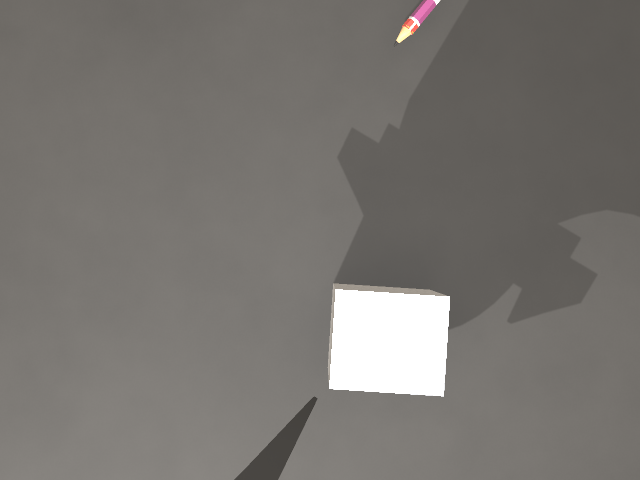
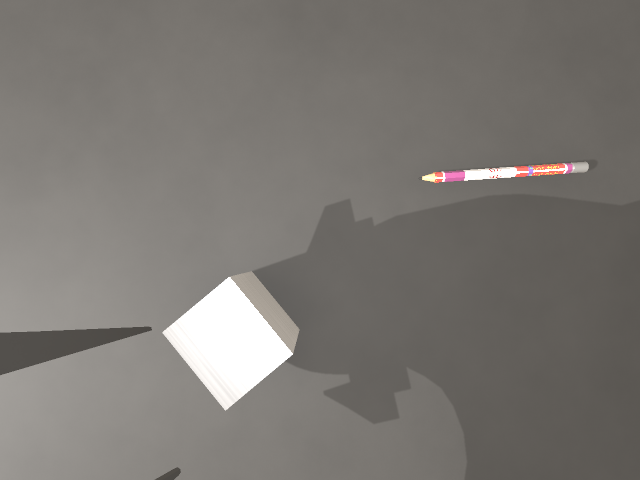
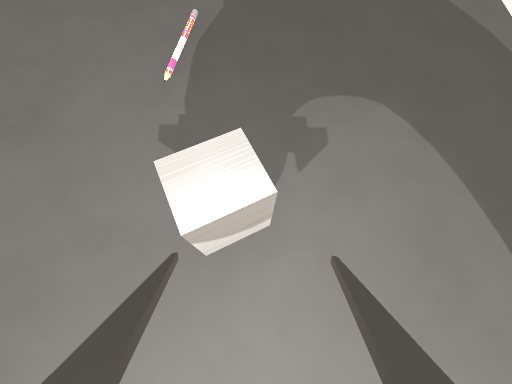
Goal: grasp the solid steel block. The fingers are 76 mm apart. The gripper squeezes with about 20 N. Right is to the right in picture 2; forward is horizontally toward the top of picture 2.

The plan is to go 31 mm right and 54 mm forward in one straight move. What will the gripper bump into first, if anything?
The solid steel block
